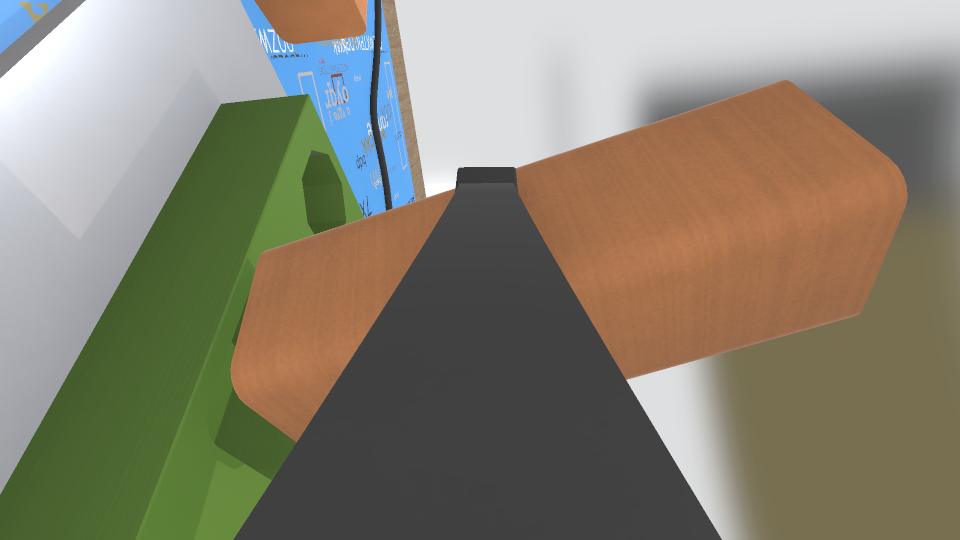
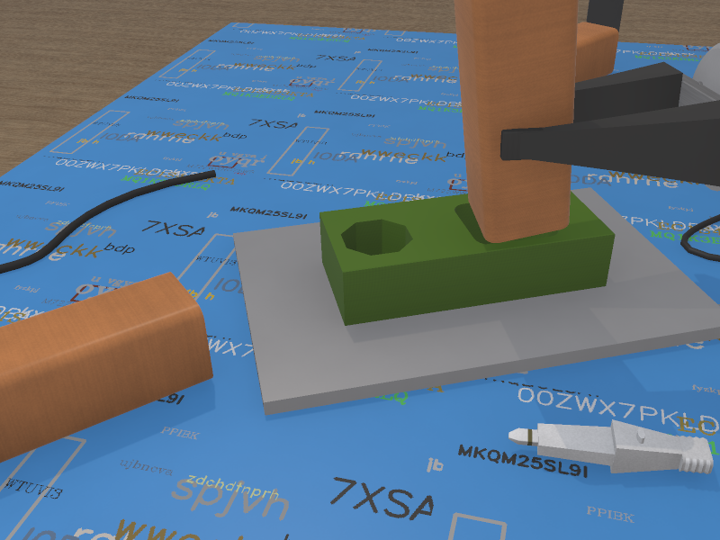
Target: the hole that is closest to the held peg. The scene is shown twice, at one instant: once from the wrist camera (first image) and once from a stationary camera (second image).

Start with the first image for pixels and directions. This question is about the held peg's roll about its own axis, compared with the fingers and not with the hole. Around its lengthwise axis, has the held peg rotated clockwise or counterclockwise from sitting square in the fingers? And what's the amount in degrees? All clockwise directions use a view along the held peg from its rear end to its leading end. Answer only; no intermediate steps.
counterclockwise, 6°
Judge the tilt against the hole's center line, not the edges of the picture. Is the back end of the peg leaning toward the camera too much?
Yes
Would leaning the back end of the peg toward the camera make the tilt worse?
Yes
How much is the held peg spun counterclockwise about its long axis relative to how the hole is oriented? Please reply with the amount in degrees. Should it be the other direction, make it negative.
-5
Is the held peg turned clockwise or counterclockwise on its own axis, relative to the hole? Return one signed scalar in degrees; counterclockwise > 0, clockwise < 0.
-5
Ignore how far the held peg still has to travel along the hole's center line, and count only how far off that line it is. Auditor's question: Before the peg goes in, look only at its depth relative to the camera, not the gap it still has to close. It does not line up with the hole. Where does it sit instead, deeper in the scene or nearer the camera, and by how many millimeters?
Nearer the camera, 11.3 mm
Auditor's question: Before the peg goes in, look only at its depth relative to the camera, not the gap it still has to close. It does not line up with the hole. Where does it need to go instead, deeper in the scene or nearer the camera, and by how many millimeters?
Deeper in the scene, 11.3 mm
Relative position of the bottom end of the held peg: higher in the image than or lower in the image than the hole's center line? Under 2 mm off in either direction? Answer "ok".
higher
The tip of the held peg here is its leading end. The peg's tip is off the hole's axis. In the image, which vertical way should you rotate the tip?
Up
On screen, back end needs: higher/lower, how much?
Lower, 13°
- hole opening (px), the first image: (275,381)
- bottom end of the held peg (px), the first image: (299,356)
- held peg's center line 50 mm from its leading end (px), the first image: (494,296)
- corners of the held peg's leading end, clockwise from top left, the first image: (263,241), (344,335), (334,470), (224,388)
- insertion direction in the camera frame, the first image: [-0.99, 0.08, 0.09]
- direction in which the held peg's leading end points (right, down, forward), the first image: [-0.95, 0.30, 0.10]
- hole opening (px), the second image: (505,219)
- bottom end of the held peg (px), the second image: (517,209)
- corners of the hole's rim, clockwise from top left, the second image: (450,205), (528,195), (563,234), (479,246)
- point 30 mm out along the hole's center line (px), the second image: (510,166)
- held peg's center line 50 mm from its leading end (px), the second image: (515,123)
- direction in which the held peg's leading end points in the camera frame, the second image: [0.15, 0.72, 0.68]
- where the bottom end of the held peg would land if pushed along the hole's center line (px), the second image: (514,231)
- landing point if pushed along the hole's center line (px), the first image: (251,359)
